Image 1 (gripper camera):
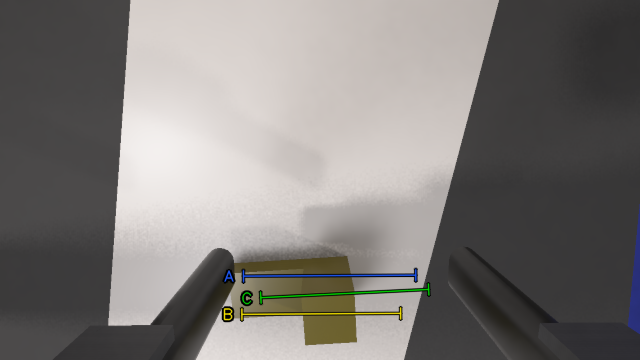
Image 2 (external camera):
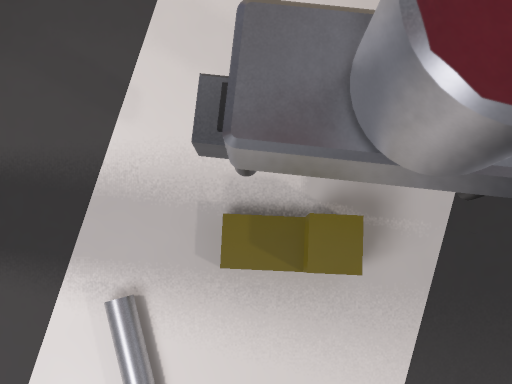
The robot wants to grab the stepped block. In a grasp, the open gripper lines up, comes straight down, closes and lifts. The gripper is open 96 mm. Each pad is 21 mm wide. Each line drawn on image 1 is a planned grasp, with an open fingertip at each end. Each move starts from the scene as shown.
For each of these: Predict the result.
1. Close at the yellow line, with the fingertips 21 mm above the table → It's held firmly, and lifts cleanly.
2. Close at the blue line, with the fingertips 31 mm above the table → It's held firmly, and lifts cleanly.
